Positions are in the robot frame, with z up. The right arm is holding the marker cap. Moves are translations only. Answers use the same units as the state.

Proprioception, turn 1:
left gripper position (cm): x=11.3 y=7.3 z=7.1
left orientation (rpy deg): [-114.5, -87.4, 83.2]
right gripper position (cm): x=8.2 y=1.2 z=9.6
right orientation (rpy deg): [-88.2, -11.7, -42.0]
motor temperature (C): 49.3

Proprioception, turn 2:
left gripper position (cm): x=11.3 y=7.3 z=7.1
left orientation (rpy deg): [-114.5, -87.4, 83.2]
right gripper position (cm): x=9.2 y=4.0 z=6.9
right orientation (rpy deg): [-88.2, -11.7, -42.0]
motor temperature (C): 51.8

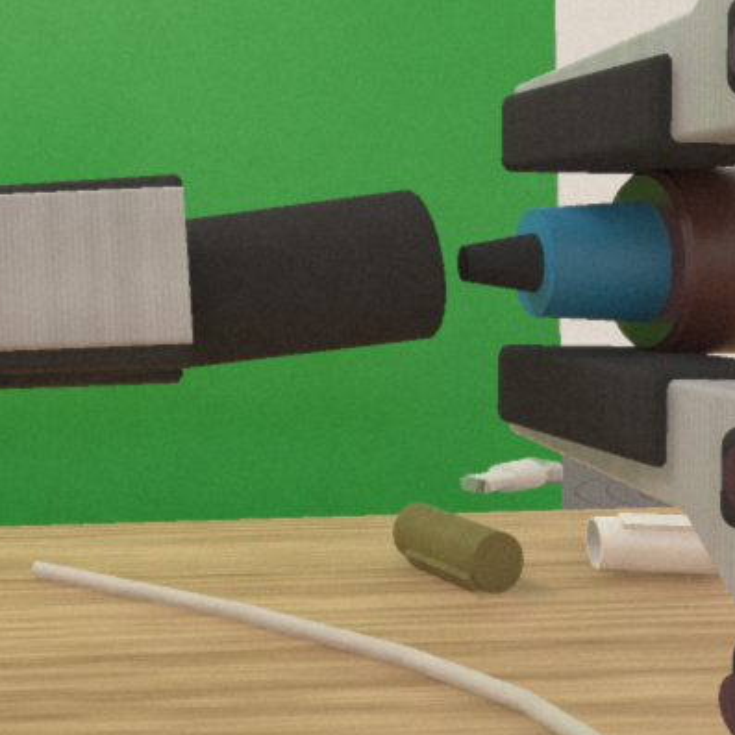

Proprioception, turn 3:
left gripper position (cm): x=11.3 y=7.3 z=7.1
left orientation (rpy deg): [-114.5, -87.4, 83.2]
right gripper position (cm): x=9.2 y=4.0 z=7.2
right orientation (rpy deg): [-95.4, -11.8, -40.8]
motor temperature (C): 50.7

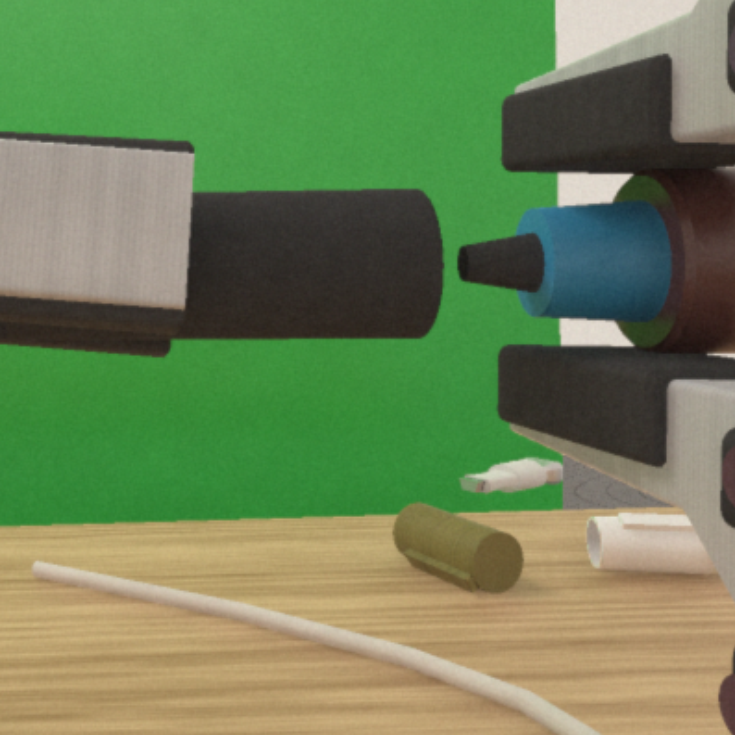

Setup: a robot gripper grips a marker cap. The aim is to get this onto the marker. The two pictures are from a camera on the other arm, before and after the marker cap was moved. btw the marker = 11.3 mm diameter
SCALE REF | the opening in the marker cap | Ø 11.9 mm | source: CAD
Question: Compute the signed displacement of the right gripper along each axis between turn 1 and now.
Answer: x=1.0 y=2.8 z=-2.4

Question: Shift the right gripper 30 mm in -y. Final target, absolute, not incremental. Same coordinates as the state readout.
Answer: x=9.2 y=1.0 z=7.2

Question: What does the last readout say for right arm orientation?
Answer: [-95.4, -11.8, -40.8]
